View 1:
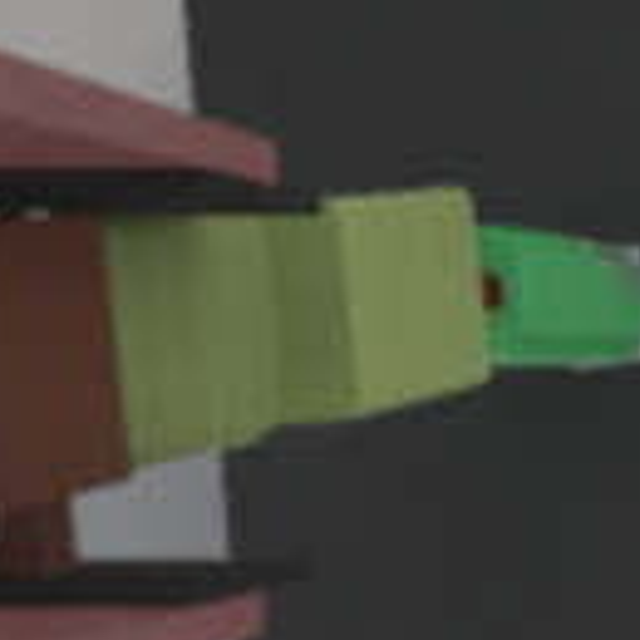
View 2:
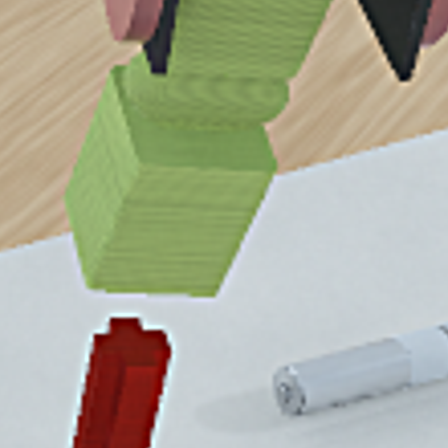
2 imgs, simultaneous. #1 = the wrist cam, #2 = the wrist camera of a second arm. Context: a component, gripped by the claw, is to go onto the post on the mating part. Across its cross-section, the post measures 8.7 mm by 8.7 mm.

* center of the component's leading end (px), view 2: (139, 245)
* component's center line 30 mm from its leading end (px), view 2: (219, 55)
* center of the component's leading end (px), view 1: (391, 293)

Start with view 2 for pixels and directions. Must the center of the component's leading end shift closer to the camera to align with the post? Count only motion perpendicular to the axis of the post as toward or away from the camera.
yes

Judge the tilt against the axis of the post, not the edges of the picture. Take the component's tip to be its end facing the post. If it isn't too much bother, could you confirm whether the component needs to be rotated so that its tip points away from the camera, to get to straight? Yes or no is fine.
No

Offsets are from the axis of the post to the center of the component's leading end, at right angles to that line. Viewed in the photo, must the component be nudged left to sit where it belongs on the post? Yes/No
No

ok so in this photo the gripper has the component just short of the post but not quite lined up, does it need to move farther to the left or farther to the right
farther to the right

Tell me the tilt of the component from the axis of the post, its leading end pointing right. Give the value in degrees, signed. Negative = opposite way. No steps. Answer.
-8
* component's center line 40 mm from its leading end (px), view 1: (84, 346)
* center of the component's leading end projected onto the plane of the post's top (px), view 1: (424, 295)
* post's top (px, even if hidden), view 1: (317, 284)
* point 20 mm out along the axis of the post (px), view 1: (204, 275)

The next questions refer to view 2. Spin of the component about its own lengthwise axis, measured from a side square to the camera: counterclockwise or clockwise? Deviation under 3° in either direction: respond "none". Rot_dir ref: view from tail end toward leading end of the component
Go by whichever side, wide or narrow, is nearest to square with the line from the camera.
counterclockwise
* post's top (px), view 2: (133, 341)

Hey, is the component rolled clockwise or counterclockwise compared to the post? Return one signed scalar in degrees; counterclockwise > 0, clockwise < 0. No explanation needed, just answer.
-1

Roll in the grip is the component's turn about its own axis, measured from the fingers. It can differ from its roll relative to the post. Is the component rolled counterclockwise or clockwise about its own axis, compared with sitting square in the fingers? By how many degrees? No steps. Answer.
counterclockwise, 5°
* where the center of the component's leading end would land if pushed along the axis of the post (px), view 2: (129, 289)
